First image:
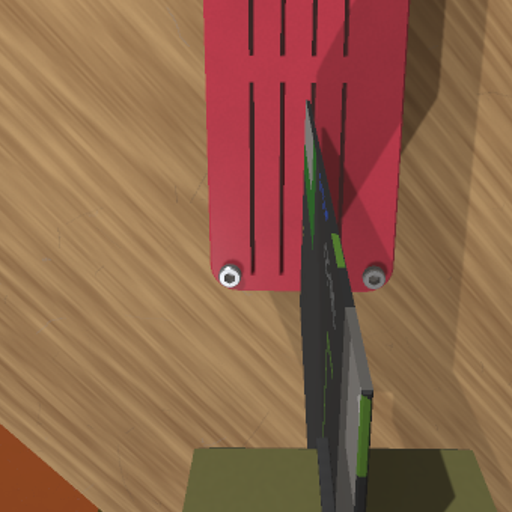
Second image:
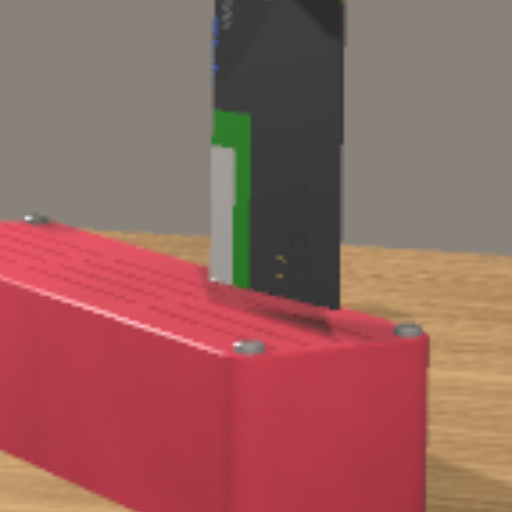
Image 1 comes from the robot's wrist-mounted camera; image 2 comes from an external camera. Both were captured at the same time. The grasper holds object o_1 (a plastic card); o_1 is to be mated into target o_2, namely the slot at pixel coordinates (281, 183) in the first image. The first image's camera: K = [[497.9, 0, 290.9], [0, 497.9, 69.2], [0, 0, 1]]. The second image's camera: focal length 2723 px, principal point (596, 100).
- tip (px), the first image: (304, 204)
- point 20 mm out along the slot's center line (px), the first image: (279, 222)
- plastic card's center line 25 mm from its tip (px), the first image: (309, 260)
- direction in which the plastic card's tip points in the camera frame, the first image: [-0.02, -0.18, 0.98]
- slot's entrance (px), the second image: (242, 324)
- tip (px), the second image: (272, 295)
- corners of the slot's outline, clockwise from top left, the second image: (180, 305), (185, 304), (308, 344), (303, 344)
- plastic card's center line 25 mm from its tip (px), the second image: (274, 179)
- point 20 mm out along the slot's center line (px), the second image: (243, 231)
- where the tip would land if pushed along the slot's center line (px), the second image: (271, 323)
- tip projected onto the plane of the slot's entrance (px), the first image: (304, 193)

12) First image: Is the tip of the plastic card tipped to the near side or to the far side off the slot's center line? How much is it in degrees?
far side, 2°

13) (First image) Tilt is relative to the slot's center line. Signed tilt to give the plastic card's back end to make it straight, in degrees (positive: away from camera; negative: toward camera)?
+2°

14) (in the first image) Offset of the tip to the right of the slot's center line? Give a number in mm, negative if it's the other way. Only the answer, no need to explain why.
+6

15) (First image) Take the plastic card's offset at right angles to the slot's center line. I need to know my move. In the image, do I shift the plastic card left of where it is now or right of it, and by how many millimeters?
Left of it, 6 mm

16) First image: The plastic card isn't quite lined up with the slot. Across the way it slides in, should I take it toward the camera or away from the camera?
toward

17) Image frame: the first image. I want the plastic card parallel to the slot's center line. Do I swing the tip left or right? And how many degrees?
right, 1°

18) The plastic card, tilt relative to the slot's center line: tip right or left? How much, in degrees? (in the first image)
left, 1°

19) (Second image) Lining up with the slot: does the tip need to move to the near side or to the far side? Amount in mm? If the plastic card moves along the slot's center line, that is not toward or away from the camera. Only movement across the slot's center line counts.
near side, 1 mm
